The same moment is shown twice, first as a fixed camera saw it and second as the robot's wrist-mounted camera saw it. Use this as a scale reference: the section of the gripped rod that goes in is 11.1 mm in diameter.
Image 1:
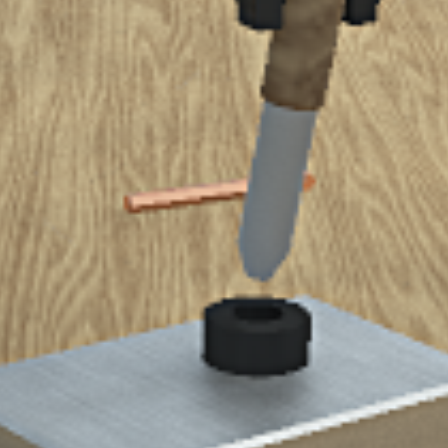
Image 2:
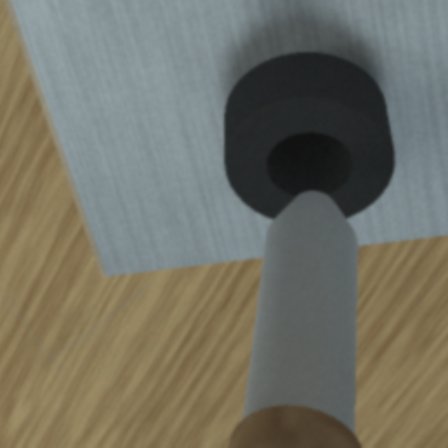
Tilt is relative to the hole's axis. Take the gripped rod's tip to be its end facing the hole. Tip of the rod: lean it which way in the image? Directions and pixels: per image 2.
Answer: Left
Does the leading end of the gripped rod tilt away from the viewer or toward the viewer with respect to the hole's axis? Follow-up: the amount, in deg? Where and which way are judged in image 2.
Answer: 7 degrees away
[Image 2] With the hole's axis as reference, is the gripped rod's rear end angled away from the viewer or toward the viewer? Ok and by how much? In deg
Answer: 7 degrees toward
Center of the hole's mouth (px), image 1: [257, 312]
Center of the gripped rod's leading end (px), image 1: [258, 275]
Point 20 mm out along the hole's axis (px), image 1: [260, 220]
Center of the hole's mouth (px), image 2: [309, 165]
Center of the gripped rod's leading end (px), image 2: [314, 209]
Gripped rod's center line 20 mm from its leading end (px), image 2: [305, 321]
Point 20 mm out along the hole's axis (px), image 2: [319, 280]
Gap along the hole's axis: 8.2 mm
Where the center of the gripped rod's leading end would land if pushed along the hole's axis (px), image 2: [310, 165]
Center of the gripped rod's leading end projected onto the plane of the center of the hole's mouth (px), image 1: [256, 312]
